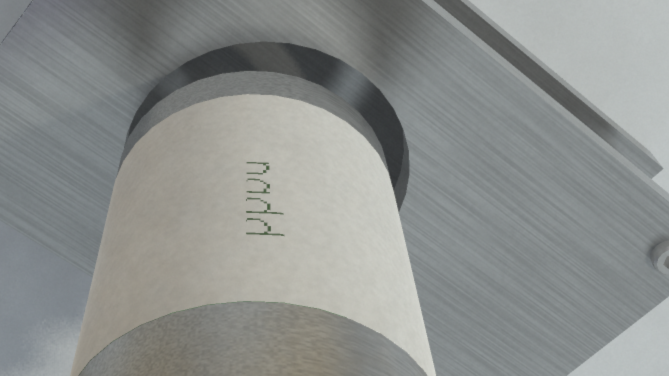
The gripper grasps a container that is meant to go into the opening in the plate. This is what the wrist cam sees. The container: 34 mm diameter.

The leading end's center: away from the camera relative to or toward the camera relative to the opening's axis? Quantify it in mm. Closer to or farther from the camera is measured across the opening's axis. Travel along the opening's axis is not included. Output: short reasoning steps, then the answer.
Leading end at (253, 179), opening at (265, 174)
Gap along the axis ≈ 1.3 mm
Pushed straight in, it lands at (253, 174)
Its miss has a component of 0.4 px away from the camera
Scale that way ≈ 6.62 px/mm
Offset = 0.4 / 6.62 = 0.1 mm
So: Away, 0.1 mm
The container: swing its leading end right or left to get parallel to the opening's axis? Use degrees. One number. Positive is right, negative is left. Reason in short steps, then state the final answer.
Leading end at (253, 179)
30 mm back along its center line: (253, 359)
If it were straight, that would be at (248, 342)
The difference has a component of 5.1 px right
At about 10.23 px/mm, that's 5.1 / 10.23 = 0.5 mm
Its tail end leans asin(0.5 / 30) = 1° that way, so its leading end points left
So: 1
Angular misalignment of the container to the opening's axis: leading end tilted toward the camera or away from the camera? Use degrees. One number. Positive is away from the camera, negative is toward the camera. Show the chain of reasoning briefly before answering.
Leading end at (253, 179)
30 mm back along its center line: (253, 359)
If it were straight, that would be at (248, 342)
The difference has a component of 17.7 px away from the camera
At about 7.87 px/mm, that's 17.7 / 7.87 = 2.2 mm
Its tail end leans asin(2.2 / 30) = 4° that way, so its leading end points toward the camera
So: -4
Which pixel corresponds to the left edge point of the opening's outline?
(122, 171)
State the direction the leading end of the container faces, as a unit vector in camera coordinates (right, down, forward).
[0.00, -0.50, 0.86]
